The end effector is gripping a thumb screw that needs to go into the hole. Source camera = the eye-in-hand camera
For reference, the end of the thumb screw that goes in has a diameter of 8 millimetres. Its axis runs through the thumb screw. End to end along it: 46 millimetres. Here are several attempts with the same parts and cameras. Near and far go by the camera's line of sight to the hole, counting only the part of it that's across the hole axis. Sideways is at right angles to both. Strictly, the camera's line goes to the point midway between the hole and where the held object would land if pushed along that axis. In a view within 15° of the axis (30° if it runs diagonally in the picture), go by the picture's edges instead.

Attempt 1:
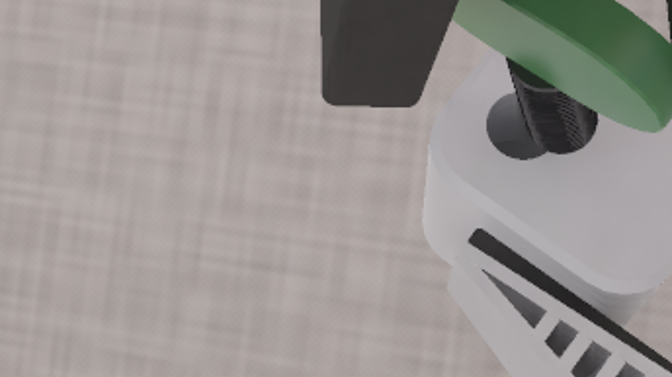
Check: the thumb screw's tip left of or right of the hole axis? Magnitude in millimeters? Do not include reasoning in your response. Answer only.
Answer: 4.0 mm right
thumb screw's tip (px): (561, 121)

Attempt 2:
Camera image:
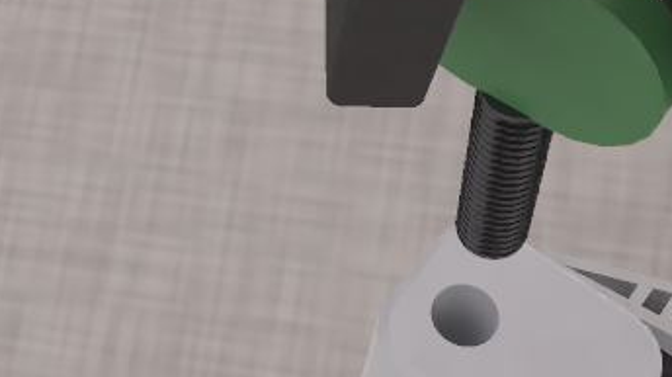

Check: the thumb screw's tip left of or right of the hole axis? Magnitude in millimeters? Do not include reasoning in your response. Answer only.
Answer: 0.8 mm left

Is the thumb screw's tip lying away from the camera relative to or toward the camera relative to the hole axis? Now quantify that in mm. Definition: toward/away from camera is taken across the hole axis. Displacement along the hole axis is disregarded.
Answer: 1.6 mm away
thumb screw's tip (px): (491, 229)

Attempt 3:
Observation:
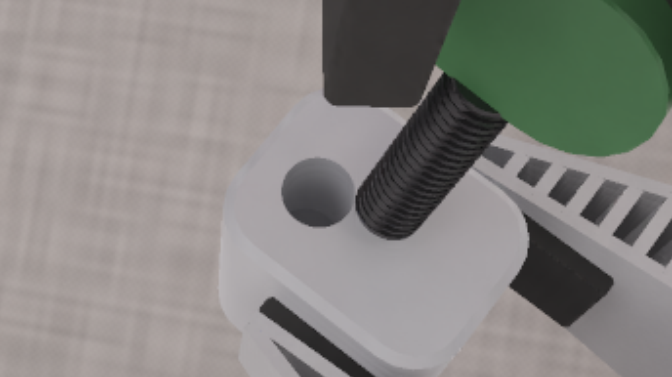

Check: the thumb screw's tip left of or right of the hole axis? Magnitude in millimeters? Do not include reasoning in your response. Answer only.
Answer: 7.8 mm right
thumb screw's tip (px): (387, 209)

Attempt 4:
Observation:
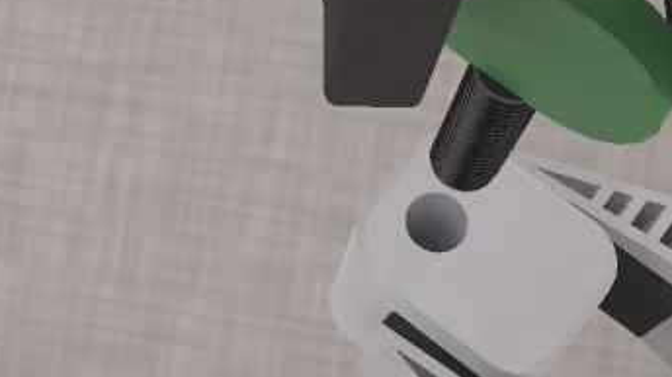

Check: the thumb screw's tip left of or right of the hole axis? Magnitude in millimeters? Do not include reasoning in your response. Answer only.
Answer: 0.6 mm left

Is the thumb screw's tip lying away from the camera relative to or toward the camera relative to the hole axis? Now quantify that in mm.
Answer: 1.1 mm toward
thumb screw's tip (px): (463, 160)
